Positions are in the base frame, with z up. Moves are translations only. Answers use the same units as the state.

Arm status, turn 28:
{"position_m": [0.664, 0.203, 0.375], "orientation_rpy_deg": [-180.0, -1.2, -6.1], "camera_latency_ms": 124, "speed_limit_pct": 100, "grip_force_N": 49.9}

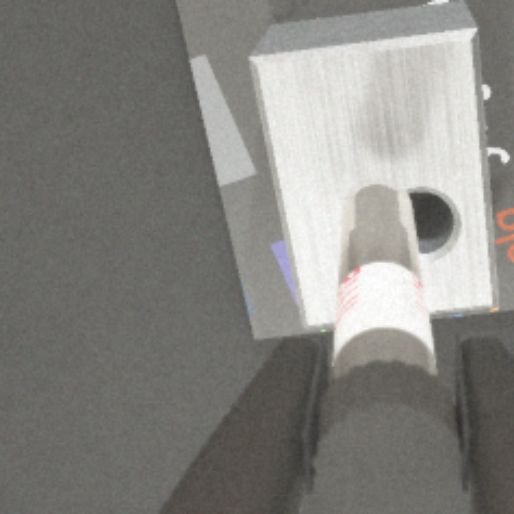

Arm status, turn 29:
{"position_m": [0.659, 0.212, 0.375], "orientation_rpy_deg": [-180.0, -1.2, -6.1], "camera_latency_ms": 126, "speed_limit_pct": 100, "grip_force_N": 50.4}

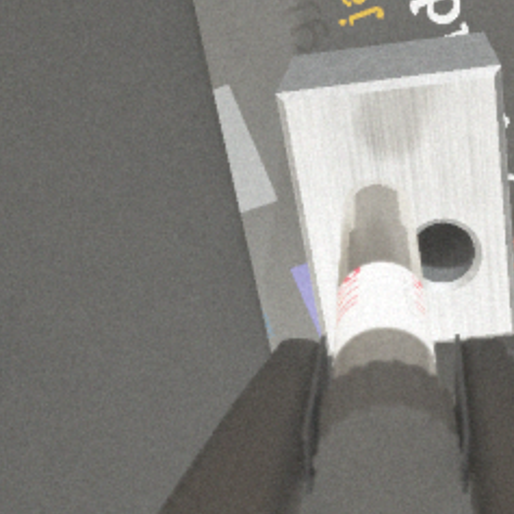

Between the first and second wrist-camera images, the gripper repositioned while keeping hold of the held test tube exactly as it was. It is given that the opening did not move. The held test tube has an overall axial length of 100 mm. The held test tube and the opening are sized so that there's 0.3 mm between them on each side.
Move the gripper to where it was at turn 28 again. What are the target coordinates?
[0.664, 0.203, 0.375]
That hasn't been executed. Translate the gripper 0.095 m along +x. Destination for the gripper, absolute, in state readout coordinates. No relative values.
[0.754, 0.212, 0.375]
